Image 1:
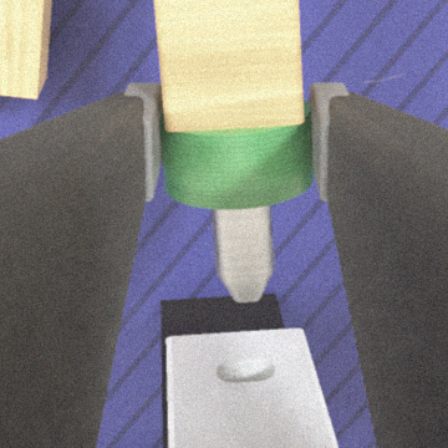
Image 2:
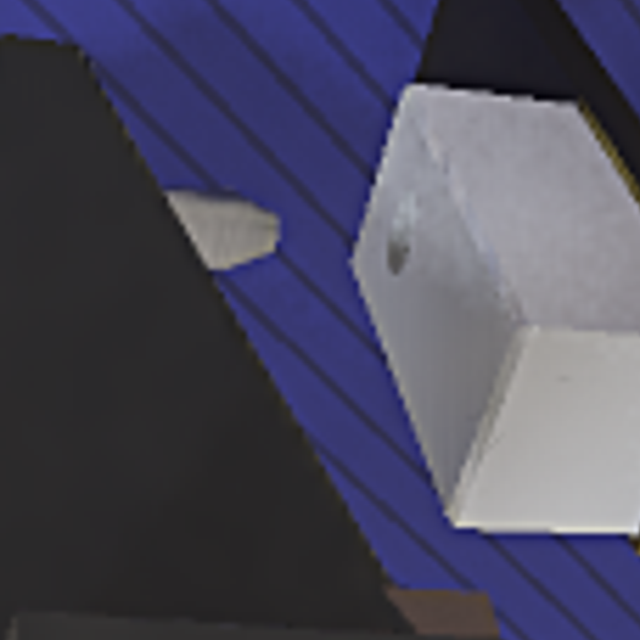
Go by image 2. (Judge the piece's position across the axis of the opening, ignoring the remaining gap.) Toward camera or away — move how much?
2.5 mm away from the camera.

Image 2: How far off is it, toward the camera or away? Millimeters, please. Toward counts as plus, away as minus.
+2.5 mm

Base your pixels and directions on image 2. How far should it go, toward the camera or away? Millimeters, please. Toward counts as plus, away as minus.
-2.5 mm

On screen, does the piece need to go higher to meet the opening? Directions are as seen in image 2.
Yes

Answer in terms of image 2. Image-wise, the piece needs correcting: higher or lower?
Higher

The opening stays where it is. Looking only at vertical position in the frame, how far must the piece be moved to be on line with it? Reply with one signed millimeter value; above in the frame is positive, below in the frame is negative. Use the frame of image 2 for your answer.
+1.3 mm
